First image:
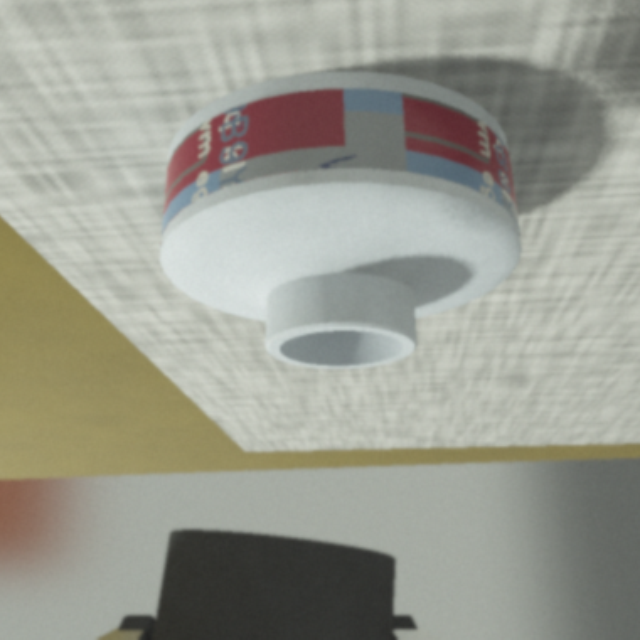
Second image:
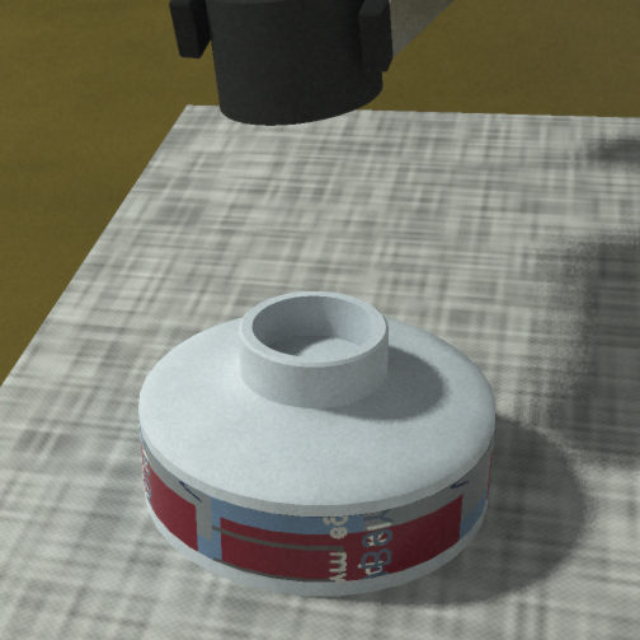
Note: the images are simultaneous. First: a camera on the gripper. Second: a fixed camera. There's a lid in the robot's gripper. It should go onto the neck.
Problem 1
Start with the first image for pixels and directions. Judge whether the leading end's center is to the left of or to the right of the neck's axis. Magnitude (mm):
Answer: 11.2 mm left

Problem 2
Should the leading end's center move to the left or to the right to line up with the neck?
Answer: Right

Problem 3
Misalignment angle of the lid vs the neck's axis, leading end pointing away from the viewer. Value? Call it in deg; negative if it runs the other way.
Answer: 1

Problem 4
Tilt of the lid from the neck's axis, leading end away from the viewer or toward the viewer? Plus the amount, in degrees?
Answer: 1° away

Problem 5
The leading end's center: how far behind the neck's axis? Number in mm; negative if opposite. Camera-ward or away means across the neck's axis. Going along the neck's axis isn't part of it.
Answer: -29.7

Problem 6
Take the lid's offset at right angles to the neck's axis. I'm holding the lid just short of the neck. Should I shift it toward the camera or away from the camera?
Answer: I should shift it away from the camera.

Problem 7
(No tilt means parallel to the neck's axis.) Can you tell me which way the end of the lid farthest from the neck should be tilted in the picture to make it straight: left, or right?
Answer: Right

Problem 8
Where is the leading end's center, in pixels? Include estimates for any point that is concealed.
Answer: (282, 545)

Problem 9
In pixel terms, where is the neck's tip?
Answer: (341, 349)

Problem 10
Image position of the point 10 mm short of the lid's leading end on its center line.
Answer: (275, 614)

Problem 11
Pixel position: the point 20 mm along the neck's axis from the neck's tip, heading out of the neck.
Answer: (343, 444)

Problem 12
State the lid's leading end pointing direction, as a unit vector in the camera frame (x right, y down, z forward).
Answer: [0.11, -0.89, 0.43]

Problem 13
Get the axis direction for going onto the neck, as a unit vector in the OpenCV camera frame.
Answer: [0.00, -0.90, 0.43]

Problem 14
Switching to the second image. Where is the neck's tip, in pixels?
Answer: (313, 325)

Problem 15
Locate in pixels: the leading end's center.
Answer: (300, 97)

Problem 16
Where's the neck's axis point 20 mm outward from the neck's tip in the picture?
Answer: (313, 244)

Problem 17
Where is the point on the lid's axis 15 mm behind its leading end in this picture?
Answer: (293, 31)

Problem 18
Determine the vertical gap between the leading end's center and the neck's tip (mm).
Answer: 41.2

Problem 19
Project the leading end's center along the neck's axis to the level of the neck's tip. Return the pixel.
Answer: (300, 259)

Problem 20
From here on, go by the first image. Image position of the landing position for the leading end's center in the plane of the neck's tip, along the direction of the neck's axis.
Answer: (284, 302)

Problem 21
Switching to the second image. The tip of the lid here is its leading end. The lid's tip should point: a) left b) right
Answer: a

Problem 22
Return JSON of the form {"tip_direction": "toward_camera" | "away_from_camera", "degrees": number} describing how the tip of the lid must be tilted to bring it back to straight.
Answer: {"tip_direction": "away_from_camera", "degrees": 2}

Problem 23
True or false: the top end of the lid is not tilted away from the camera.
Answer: False

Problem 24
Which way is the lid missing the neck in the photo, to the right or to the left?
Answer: It's missing it to the left.

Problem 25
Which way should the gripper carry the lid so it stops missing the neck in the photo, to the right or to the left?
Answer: It should carry it to the right.
